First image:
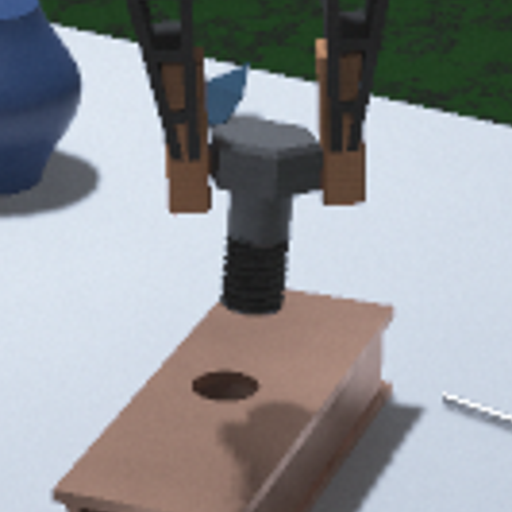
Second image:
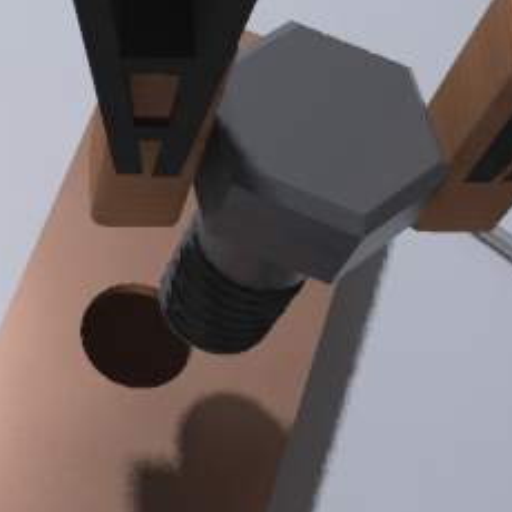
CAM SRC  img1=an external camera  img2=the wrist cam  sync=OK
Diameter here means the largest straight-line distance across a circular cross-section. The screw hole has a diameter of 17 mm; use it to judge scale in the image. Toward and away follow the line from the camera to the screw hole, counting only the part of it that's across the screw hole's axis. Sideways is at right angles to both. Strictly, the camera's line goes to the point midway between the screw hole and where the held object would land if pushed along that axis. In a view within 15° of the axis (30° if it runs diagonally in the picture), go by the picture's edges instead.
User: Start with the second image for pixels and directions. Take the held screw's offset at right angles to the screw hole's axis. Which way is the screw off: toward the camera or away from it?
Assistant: Toward the camera, 2.3 mm.

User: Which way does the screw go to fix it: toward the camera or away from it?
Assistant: Away from the camera, 2.3 mm.

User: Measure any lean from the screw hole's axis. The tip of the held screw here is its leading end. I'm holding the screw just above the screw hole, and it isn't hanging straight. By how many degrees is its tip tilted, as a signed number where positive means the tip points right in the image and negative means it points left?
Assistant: -2°

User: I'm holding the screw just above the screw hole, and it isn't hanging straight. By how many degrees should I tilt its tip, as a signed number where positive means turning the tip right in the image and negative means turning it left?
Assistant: 2°

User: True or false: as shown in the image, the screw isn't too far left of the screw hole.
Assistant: True

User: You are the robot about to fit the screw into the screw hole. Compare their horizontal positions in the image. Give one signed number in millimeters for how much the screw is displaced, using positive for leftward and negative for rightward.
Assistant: -7.8 mm

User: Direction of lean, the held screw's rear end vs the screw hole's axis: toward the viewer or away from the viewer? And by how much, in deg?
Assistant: Away, 6°

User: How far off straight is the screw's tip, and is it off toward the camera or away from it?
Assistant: 6°, toward the camera

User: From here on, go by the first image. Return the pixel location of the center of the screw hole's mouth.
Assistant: (225, 386)

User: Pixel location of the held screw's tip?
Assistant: (251, 305)

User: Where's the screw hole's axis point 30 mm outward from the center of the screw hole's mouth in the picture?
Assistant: (226, 275)

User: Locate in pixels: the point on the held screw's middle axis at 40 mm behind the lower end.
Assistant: (265, 148)

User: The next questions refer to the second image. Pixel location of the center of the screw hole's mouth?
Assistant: (136, 335)

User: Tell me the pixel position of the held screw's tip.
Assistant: (214, 304)

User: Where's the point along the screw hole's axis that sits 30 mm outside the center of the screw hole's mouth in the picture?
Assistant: (175, 247)

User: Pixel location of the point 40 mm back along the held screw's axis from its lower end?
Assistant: (318, 134)

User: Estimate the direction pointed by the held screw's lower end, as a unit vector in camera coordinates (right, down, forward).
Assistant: [-0.14, 0.55, 0.82]

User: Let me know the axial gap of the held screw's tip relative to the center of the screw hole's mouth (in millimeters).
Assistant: 24.7 mm

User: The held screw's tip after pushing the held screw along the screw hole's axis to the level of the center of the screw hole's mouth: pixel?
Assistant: (178, 371)

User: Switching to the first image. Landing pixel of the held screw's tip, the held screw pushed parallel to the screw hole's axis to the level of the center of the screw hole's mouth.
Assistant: (250, 396)
